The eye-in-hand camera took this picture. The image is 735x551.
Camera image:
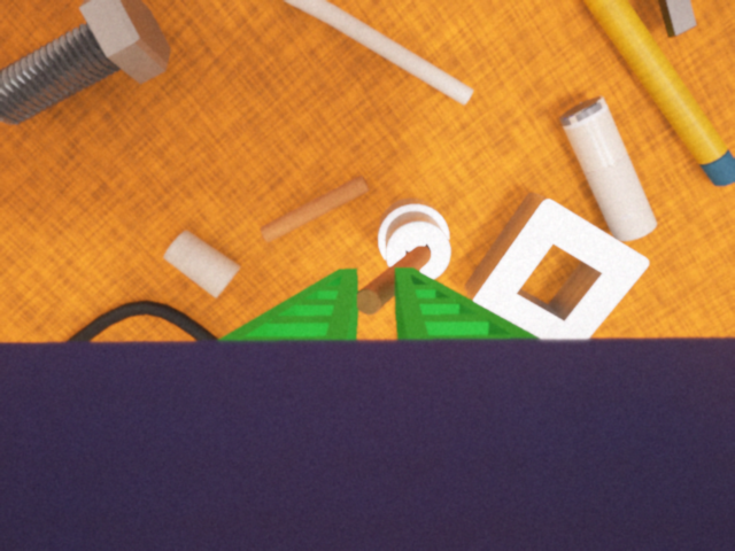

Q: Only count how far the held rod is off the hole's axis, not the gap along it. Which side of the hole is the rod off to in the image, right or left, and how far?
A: Right, 0.9 mm
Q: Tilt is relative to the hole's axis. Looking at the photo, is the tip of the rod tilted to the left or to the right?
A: To the right.
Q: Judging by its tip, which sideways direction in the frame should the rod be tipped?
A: Left
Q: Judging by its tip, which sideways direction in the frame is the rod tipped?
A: Right
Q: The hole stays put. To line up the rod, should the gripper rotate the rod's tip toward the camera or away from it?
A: Rotate the tip 8° toward the camera.
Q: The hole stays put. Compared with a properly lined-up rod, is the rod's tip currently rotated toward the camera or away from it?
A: The tip is rotated 8° away from the camera.
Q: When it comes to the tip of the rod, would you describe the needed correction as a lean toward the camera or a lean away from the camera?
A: Toward
